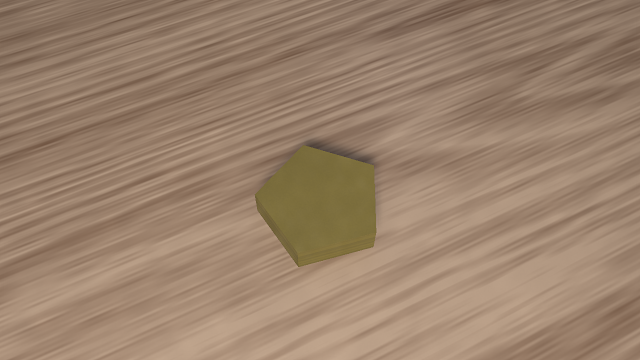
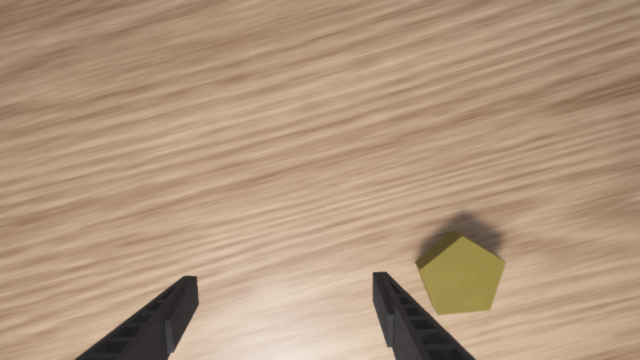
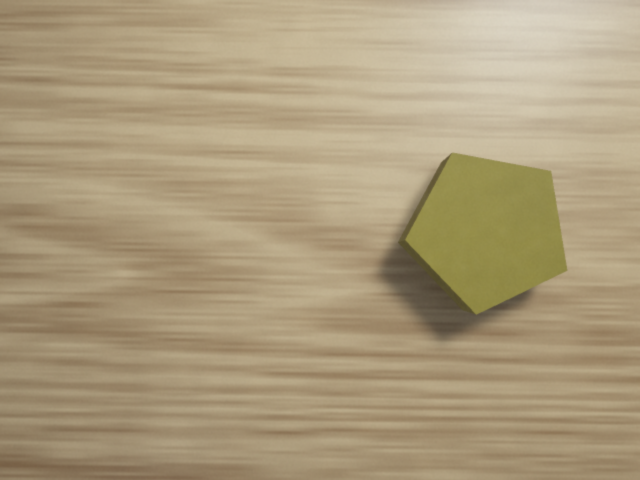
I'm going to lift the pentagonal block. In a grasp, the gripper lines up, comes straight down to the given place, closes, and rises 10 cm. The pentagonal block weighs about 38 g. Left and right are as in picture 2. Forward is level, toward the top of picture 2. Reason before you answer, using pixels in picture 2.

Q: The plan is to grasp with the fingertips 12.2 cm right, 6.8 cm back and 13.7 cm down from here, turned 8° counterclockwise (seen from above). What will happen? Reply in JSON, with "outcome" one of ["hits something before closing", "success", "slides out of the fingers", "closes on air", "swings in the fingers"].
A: Open fingertips: (412, 294) and (501, 280)
Their height above the table: 0.6 cm
Way in: clear.
The fingers overlap it by 1.0 cm from their tips.
Width at the pads: 5.2 cm
Once gripped, the pads press on it about 20° from head-on.
Weight: about 38 g
Center of mass: (459, 274), 1.1 cm horizontally from the middle of where it's gripped
The pads can hold that.
Answer: {"outcome": "success"}
